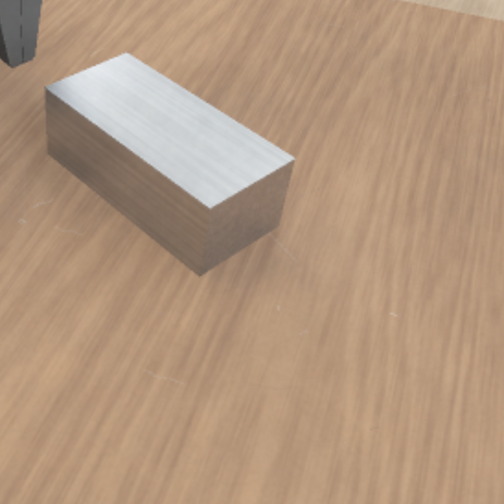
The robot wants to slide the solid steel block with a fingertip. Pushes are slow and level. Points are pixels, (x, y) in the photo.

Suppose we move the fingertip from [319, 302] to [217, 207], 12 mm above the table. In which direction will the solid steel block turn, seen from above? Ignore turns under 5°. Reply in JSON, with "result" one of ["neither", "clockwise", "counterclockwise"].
{"result": "neither"}
